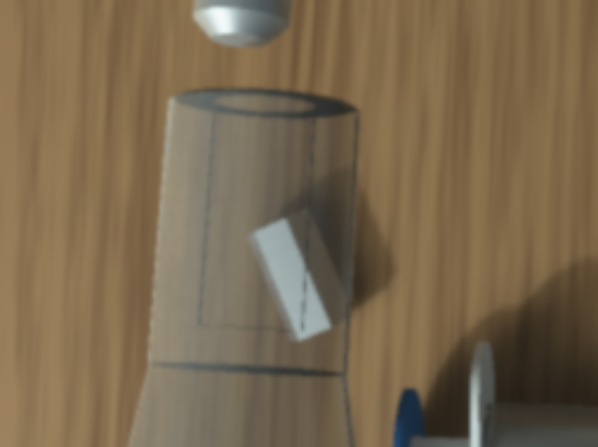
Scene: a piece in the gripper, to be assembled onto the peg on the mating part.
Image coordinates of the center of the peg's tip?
[239, 40]
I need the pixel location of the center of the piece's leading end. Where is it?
[265, 104]
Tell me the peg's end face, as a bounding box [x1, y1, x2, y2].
[210, 33, 268, 47]
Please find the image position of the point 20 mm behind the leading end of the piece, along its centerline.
[248, 369]
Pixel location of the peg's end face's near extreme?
[239, 33]
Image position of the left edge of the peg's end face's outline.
[210, 37]
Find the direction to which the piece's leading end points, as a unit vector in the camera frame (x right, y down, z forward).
[0.06, -0.98, 0.21]
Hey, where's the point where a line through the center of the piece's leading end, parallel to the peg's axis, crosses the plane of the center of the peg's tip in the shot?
[270, 47]
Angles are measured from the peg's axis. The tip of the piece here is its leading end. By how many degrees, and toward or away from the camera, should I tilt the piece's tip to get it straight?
2 degrees, away from the camera.
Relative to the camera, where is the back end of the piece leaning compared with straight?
Away from the camera
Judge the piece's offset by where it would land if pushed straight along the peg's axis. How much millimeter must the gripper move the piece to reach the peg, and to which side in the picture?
2.4 mm to the left
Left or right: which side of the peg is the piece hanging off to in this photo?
right
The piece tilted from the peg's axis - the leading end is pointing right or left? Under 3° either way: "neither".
neither
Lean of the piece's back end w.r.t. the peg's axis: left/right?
right
